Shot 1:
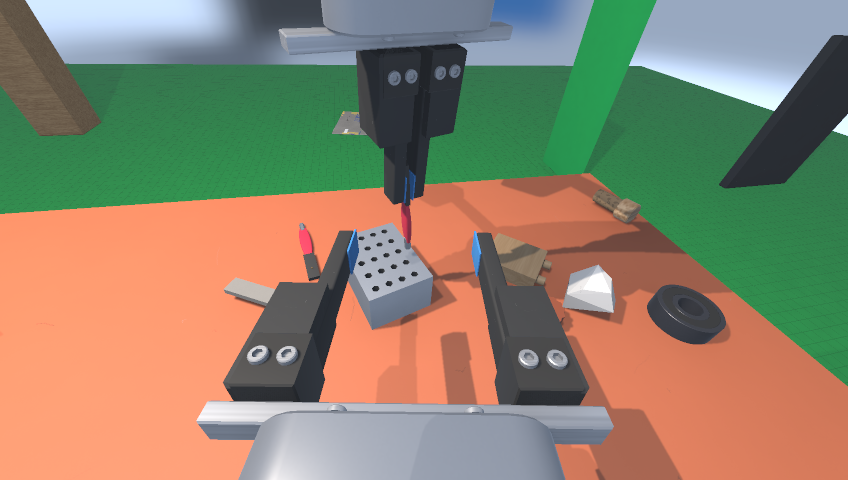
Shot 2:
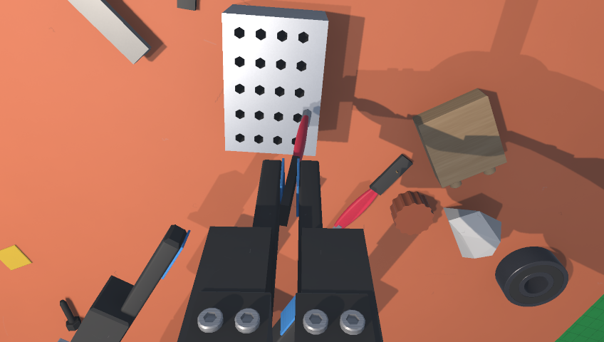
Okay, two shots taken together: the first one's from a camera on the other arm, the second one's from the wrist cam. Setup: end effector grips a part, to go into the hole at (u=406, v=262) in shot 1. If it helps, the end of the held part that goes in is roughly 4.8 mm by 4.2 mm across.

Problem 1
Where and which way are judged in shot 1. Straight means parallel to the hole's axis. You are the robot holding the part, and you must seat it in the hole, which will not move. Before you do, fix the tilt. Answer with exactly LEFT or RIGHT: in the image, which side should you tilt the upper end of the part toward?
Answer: RIGHT
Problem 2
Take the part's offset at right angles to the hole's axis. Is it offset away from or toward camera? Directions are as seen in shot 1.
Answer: Away
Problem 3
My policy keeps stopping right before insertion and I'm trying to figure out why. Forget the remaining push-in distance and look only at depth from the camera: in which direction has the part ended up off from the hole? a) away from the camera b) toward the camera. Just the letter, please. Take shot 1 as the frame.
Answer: a
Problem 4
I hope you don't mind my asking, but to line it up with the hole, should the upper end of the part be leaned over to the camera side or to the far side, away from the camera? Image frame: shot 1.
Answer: Far side
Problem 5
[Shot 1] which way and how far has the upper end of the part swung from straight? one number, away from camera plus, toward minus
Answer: -9°
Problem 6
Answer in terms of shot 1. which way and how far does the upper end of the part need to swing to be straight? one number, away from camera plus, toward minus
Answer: +9°
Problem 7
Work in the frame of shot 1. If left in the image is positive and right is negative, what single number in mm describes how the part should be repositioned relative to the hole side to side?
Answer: +1.0 mm
